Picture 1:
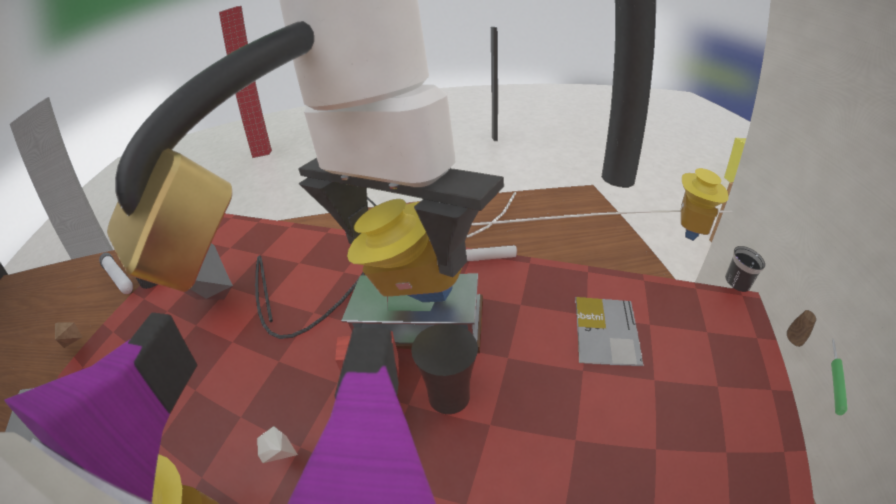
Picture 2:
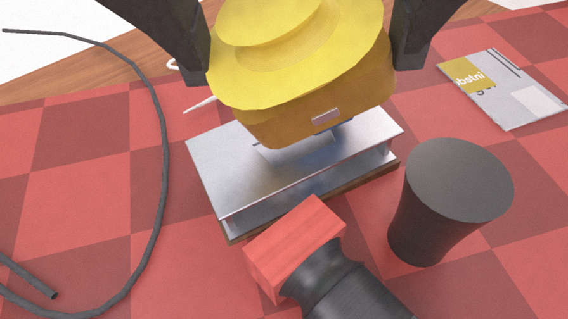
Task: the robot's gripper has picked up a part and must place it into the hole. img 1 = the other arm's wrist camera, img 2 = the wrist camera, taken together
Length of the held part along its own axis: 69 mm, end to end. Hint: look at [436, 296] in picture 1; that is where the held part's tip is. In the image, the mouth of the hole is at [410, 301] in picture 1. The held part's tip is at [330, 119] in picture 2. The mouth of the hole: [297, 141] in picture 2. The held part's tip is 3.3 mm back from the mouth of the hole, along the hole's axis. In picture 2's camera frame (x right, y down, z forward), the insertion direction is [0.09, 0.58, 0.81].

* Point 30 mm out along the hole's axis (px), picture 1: [401, 266]
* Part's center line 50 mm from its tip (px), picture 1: [396, 239]
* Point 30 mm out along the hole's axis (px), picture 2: [292, 92]
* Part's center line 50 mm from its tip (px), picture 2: [292, 45]
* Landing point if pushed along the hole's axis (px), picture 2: [330, 124]
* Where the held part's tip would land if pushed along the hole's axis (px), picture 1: [436, 300]
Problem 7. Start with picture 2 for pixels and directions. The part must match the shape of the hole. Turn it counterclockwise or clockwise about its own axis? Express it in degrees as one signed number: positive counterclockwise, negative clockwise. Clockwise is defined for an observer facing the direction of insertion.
13.0
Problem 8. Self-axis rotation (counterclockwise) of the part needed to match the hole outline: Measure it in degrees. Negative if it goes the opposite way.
13.0
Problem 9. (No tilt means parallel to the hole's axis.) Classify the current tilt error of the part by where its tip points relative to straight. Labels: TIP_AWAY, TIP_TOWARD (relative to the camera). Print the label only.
TIP_AWAY
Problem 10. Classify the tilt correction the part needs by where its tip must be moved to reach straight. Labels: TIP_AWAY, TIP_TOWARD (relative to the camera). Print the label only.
TIP_TOWARD
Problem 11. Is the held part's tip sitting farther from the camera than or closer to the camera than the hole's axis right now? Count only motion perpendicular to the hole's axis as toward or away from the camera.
Farther
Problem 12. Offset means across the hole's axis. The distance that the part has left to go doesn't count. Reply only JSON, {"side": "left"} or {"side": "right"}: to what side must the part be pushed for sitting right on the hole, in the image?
{"side": "left"}
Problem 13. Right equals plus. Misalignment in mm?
15 mm
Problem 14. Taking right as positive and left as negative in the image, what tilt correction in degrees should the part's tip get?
-15.9°
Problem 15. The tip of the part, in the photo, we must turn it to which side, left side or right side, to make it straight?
left
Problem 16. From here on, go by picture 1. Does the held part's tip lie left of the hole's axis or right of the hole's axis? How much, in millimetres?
Right, 17 mm
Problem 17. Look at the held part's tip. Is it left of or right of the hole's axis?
Right
